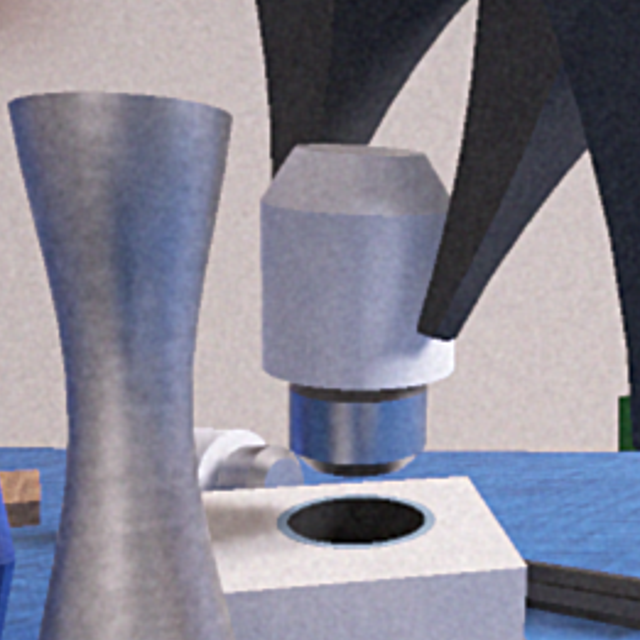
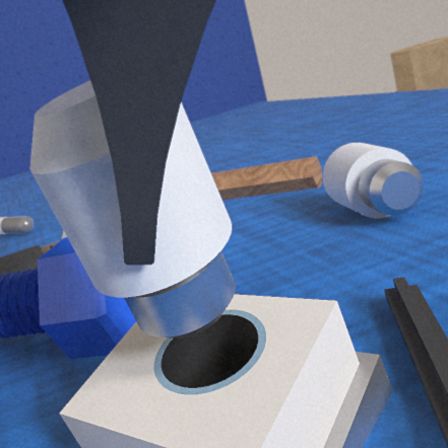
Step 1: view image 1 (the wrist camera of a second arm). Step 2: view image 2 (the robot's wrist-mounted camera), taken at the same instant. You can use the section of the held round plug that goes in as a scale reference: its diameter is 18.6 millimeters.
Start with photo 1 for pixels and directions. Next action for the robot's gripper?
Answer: It's lined up and straight, so push it straight in.
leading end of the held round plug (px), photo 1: (358, 462)
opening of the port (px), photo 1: (357, 520)
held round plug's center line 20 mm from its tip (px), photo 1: (359, 322)
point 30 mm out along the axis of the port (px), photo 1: (359, 312)
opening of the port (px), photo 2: (208, 348)
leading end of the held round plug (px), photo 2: (191, 312)
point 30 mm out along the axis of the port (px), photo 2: (142, 212)
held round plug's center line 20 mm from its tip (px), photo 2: (146, 219)
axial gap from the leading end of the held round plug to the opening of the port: 8.6 mm
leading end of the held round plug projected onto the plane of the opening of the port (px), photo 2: (208, 349)
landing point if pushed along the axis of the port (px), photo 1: (357, 520)
